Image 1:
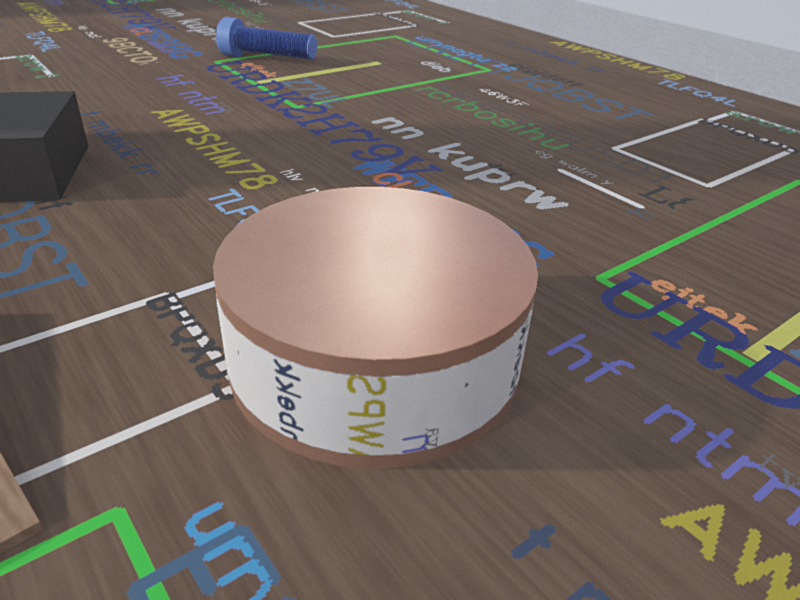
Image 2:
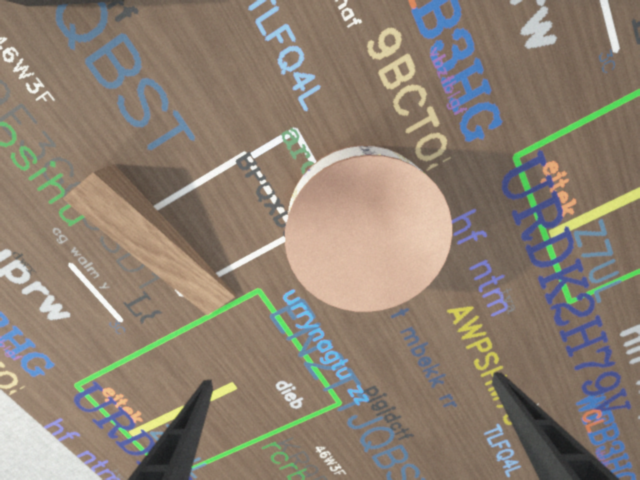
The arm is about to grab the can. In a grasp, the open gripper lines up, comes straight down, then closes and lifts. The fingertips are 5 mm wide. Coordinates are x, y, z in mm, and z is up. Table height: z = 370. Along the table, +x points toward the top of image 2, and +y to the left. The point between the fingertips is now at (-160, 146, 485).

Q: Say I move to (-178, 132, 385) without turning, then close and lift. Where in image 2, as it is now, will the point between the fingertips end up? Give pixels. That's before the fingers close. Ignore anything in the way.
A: (360, 285)

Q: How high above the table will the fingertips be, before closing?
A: 15 mm

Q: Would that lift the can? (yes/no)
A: no

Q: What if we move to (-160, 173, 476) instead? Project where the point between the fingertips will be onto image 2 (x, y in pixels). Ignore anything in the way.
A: (276, 363)

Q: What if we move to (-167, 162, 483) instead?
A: (306, 392)

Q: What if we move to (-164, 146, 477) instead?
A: (350, 371)

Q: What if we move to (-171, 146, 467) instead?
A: (347, 370)

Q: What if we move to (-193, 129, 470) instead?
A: (390, 417)

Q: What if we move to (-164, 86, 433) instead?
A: (472, 308)
